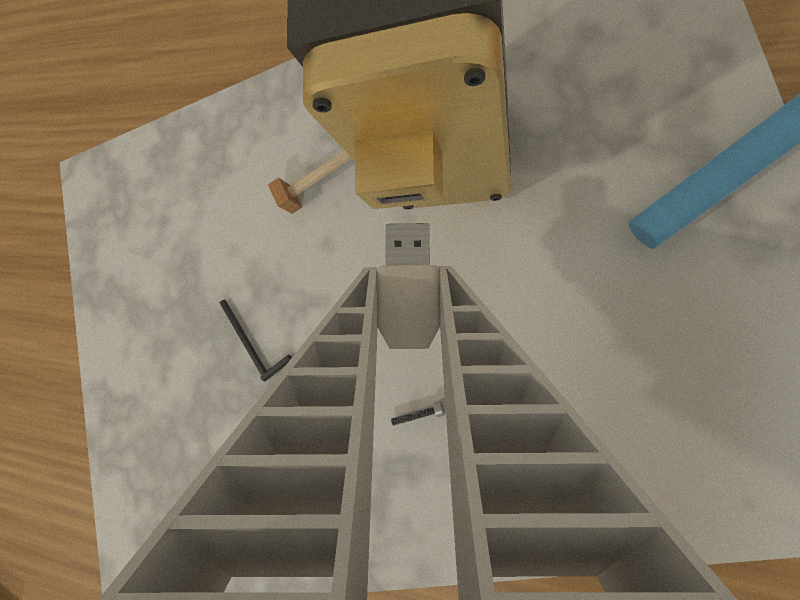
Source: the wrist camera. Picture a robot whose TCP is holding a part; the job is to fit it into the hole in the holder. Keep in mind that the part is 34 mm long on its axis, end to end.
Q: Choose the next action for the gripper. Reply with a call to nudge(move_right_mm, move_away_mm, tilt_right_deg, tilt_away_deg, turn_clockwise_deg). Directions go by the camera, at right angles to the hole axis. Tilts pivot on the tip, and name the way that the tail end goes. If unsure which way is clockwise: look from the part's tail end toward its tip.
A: nudge(-1.7, -3.5, 0, 0, -15)
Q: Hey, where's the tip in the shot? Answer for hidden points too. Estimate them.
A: [407, 225]
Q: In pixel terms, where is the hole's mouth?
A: [400, 198]
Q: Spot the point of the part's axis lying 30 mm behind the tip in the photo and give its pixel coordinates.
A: [408, 333]
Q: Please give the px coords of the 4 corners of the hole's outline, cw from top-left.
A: [375, 198], [420, 193], [424, 199], [381, 203]
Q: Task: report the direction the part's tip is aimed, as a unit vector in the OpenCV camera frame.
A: [-0.01, -1.00, 0.10]
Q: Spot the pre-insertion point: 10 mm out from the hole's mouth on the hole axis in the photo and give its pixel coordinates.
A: [401, 234]
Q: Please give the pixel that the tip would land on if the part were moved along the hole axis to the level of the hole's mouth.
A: [406, 202]
